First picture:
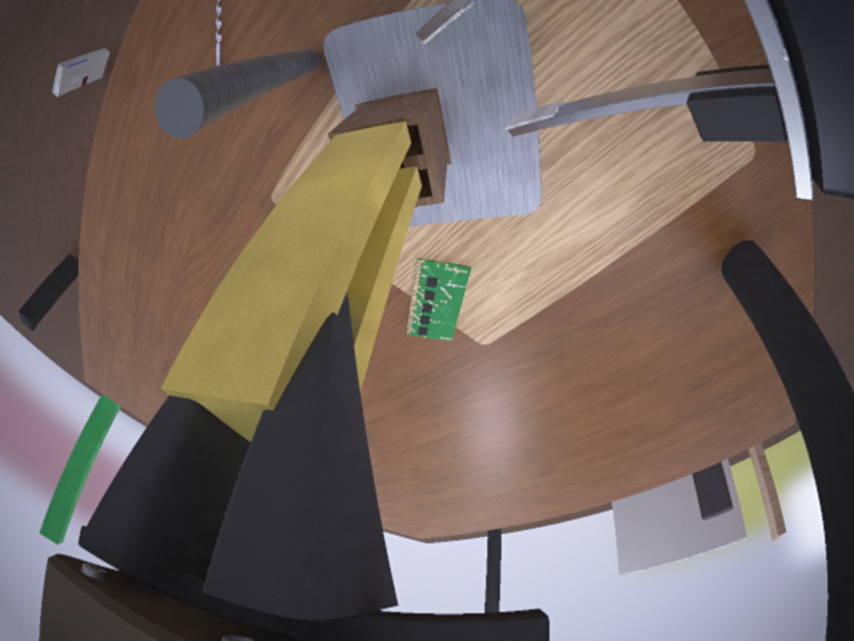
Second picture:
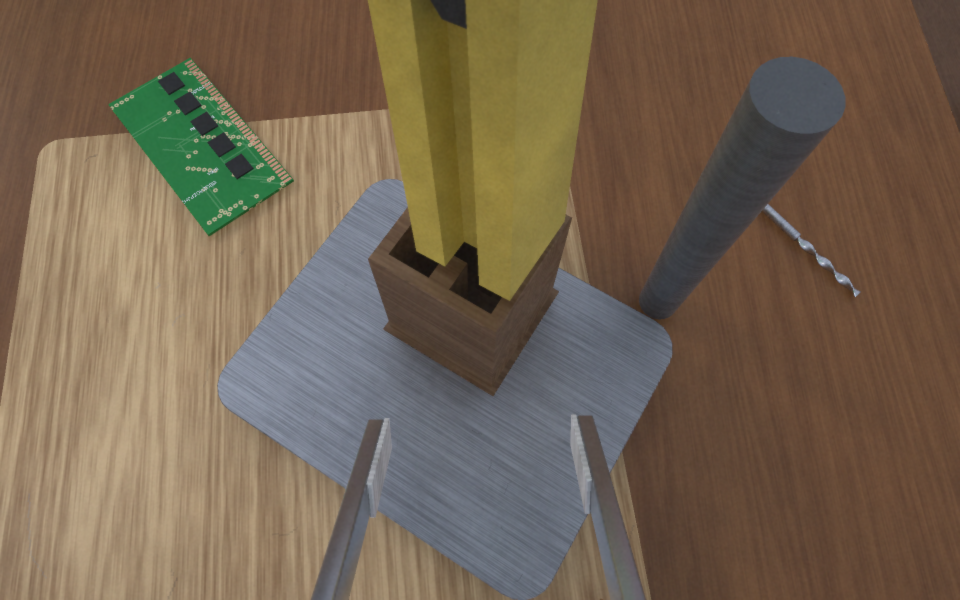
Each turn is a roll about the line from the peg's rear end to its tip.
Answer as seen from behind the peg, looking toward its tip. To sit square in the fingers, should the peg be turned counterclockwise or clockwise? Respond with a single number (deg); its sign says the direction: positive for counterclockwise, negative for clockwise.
0
